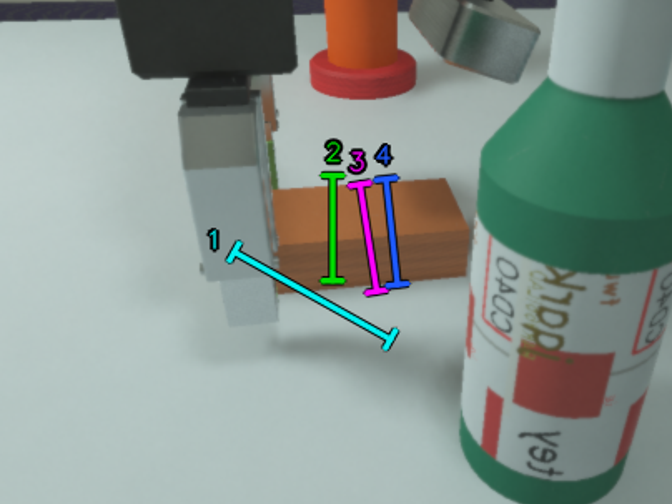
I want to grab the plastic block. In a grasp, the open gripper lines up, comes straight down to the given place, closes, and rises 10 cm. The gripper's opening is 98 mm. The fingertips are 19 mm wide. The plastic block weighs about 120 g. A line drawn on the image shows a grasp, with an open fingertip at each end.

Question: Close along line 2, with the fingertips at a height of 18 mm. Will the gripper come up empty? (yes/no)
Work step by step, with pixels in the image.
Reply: Open fingertips: (332, 175) and (332, 280)
Way in: clear.
The fingers overlap it by 9 mm from their tips.
Width at the pads: 52 mm
Once gripped, the pads press on it head-on.
Weight: about 120 g
Center of mass: (359, 232), 13 mm horizontally from the middle of where it's gripped
The pads can hold that.
Answer: no
